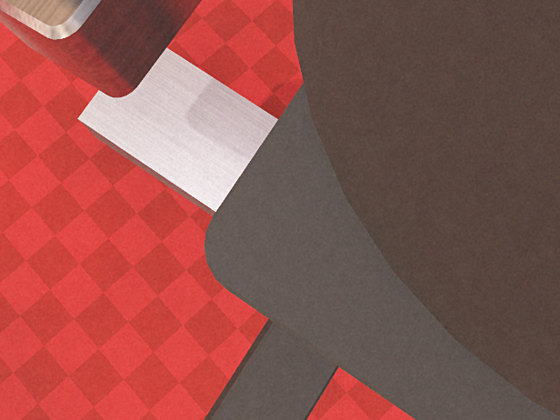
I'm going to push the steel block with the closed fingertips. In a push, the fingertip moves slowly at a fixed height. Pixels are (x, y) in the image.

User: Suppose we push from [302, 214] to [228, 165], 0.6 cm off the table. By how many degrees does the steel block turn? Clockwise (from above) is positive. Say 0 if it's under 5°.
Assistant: 0

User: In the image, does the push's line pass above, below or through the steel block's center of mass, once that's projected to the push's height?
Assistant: Through it

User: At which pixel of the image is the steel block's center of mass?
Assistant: [184, 131]
